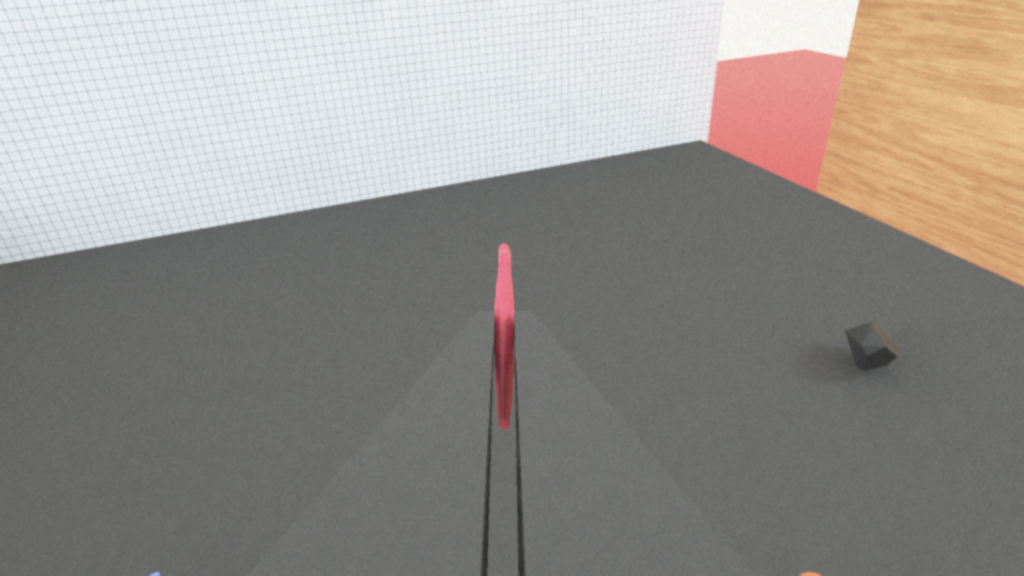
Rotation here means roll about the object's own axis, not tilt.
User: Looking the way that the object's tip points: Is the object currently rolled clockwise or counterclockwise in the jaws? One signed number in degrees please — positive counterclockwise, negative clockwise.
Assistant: +17
